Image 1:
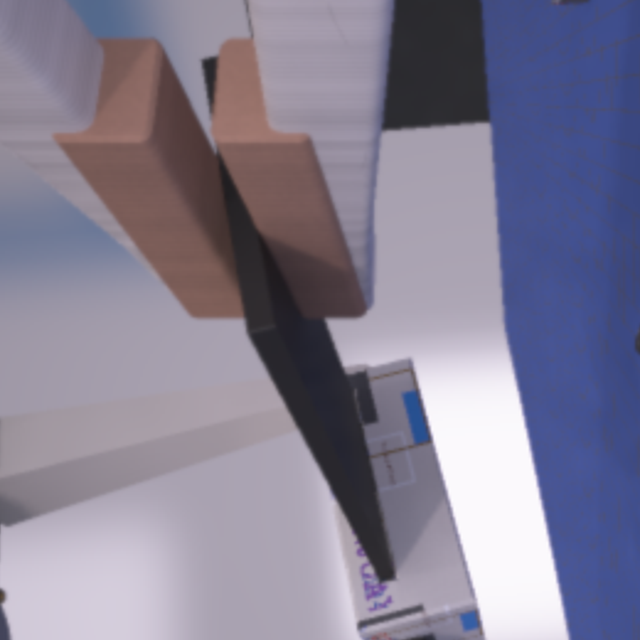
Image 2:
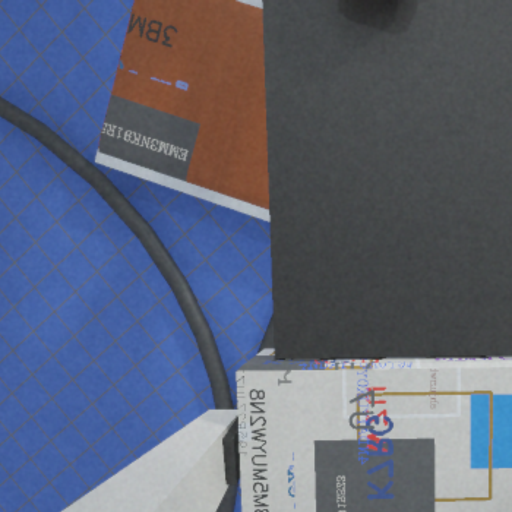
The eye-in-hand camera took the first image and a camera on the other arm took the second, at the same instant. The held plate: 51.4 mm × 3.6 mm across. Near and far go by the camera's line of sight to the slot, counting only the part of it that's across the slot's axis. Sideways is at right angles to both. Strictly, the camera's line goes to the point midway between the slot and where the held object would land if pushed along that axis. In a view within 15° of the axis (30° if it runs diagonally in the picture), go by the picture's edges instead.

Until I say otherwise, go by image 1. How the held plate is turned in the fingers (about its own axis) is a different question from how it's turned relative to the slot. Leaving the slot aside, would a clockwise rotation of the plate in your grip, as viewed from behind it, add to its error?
No

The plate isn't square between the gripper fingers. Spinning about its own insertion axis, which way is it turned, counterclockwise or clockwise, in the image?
counterclockwise

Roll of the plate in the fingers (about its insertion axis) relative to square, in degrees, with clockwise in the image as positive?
-15.1°
